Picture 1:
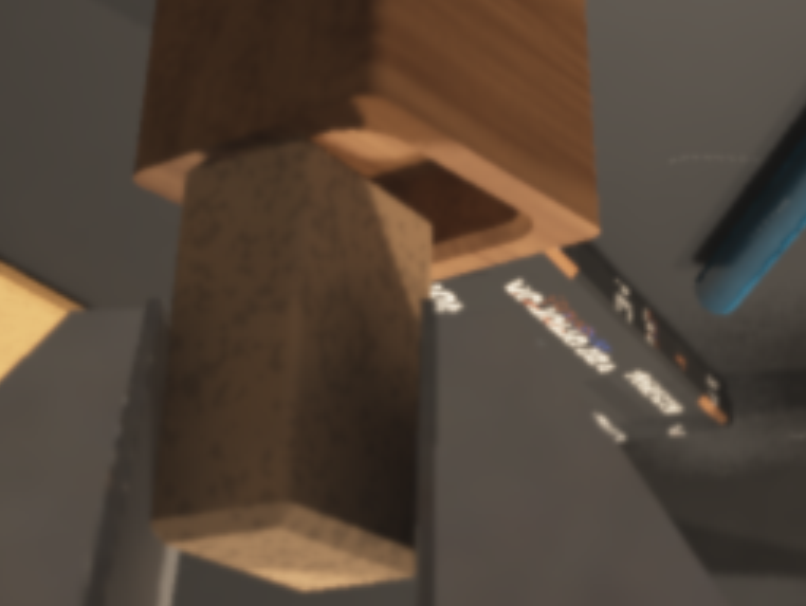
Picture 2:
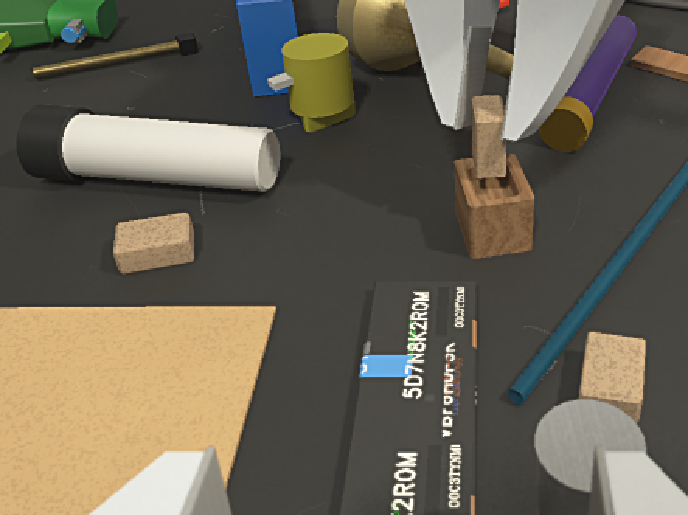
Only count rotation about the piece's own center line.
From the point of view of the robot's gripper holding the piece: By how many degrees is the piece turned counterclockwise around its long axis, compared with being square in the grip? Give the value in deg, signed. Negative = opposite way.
+30
